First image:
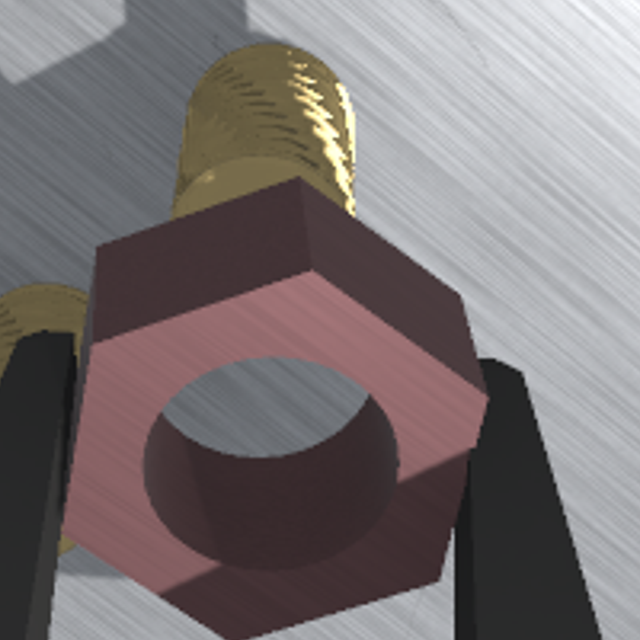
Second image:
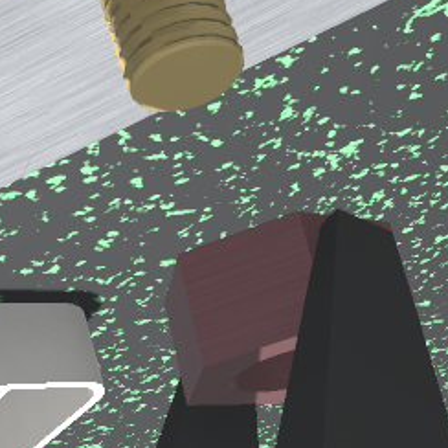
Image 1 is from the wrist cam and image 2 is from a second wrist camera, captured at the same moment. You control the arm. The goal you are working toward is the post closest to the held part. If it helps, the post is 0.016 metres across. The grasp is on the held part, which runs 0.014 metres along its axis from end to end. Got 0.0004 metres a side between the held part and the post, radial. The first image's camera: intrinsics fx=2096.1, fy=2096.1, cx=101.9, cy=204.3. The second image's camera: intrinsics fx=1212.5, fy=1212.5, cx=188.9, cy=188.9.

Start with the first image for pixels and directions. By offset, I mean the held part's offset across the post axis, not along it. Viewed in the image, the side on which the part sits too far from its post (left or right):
Right

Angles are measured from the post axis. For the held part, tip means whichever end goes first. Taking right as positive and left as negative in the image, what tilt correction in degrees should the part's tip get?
4.6°

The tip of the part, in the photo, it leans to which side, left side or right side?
left

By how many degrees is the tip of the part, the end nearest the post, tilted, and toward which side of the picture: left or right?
4.6° to the left

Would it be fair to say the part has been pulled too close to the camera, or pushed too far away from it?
pulled

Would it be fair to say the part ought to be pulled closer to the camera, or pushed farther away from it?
pushed

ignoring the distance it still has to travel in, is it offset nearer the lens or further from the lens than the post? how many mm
nearer the lens, 3.6 mm

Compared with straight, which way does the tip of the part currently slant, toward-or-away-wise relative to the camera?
Toward the camera

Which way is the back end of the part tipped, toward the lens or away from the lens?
Away from the lens
